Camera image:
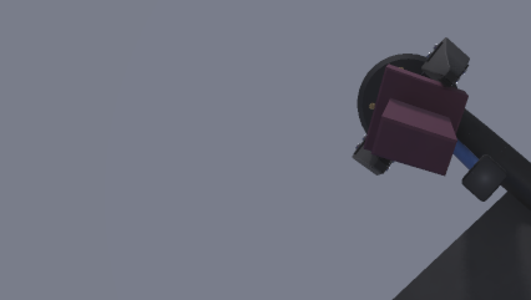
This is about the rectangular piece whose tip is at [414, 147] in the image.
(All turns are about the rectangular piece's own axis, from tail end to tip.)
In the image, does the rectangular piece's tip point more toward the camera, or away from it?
toward
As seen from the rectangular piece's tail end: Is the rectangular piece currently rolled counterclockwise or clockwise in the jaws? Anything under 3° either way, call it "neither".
clockwise
